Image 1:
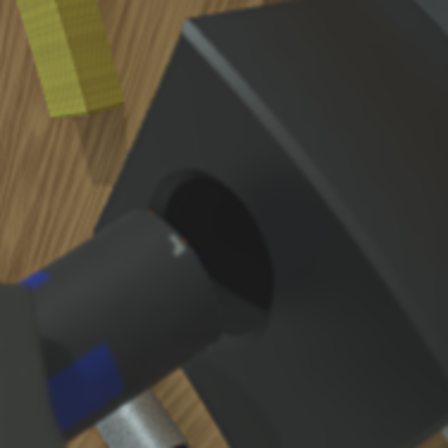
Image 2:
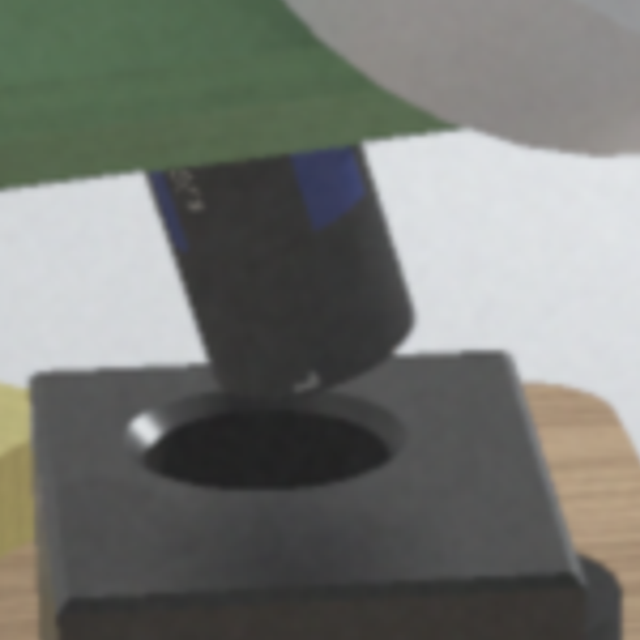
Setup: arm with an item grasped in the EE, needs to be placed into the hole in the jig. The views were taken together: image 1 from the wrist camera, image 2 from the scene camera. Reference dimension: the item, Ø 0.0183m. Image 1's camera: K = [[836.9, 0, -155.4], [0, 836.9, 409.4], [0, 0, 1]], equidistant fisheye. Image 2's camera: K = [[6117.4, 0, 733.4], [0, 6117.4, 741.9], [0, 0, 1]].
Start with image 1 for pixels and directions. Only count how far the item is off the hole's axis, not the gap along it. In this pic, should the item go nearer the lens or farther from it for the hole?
Farther
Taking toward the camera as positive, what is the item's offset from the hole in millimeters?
4.7 mm
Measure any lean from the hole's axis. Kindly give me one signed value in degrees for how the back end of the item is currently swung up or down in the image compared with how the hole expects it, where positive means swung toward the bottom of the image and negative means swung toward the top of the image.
+10°
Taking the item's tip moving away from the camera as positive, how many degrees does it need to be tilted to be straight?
13°
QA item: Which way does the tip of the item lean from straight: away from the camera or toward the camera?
The tip leans 13° toward the camera.
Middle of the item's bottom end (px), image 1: (174, 277)
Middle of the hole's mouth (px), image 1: (206, 261)
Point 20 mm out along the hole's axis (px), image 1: (82, 311)
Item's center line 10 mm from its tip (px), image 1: (108, 320)
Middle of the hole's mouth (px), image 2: (265, 437)
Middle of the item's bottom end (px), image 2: (314, 346)
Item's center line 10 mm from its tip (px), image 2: (281, 245)
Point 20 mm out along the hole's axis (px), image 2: (259, 218)
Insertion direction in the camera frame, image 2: [-0.01, 0.91, 0.42]
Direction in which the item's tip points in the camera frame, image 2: [0.24, 0.82, 0.51]
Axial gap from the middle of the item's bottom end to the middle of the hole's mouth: 9.0 mm
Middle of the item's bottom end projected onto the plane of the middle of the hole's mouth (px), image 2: (317, 444)
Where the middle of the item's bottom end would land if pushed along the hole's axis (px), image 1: (228, 255)
